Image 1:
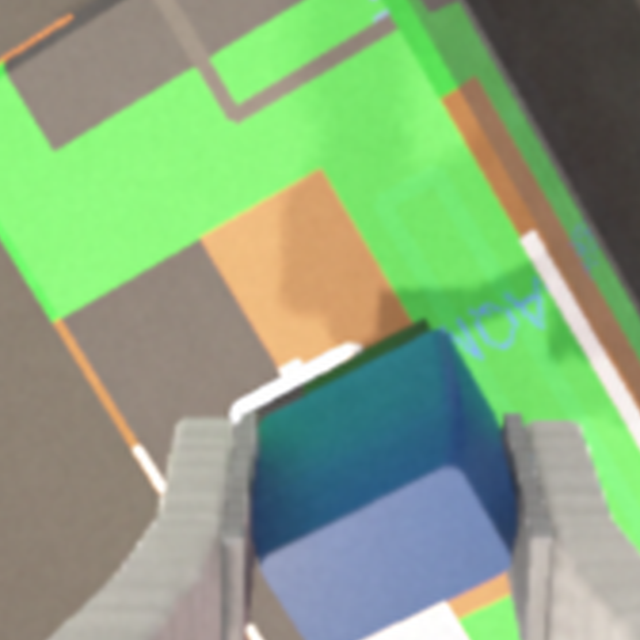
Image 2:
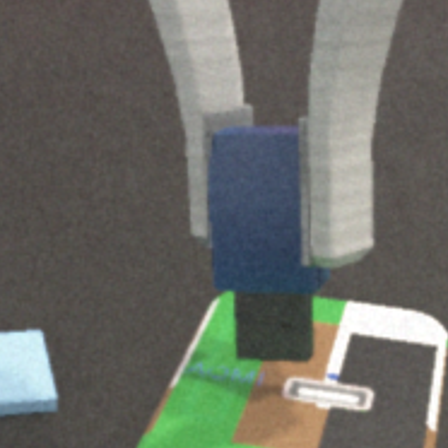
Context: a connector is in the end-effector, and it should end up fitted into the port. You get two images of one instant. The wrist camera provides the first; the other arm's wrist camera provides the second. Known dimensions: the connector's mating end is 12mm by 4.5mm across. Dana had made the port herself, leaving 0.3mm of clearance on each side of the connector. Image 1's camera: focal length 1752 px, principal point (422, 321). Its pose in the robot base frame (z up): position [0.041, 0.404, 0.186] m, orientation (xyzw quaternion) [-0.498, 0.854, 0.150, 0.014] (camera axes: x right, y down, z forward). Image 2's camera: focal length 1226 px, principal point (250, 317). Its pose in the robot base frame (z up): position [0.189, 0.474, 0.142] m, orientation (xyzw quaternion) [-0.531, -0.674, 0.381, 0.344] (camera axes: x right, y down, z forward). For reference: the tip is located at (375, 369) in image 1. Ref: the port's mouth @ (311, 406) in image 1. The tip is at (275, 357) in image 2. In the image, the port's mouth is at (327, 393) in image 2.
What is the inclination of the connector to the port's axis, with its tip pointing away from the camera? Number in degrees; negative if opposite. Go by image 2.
-12
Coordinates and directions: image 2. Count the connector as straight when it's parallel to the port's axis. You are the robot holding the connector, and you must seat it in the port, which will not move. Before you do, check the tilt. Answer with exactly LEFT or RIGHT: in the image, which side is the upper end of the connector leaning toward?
LEFT
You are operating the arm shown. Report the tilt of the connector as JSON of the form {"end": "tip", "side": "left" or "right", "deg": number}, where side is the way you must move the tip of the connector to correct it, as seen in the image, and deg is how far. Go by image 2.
{"end": "tip", "side": "left", "deg": 7}
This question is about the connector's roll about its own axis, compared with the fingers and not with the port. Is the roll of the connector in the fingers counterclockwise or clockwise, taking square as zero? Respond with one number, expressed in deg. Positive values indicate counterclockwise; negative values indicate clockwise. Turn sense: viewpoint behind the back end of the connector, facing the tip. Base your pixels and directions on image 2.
30
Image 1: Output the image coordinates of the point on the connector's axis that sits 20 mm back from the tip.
(380, 464)
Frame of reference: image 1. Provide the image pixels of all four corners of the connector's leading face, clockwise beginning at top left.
(301, 379), (424, 315), (449, 358), (326, 421)
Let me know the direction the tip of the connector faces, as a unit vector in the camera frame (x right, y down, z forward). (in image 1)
[-0.05, -0.33, 0.94]
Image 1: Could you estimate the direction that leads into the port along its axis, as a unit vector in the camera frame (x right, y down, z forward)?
[0.17, -0.24, 0.95]
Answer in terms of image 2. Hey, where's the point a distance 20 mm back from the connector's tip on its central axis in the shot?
(270, 235)
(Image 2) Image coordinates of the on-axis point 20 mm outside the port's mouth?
(339, 283)
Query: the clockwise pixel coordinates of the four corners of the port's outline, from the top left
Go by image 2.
(292, 380), (368, 391), (364, 407), (287, 395)
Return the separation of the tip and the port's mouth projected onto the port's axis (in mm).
6
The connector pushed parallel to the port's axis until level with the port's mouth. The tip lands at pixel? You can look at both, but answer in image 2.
(272, 388)
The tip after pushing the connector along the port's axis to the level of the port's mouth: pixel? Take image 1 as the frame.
(388, 351)
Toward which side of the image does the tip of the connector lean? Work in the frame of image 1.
Left
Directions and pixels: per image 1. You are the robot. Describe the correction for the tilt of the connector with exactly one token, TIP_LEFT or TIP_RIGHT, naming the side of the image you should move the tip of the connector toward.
TIP_RIGHT
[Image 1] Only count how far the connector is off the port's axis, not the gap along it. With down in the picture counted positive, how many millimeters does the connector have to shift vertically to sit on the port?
5 mm
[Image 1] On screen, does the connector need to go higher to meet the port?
No
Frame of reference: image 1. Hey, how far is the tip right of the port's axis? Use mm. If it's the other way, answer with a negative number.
7
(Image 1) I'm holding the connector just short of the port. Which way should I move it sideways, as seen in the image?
Left.
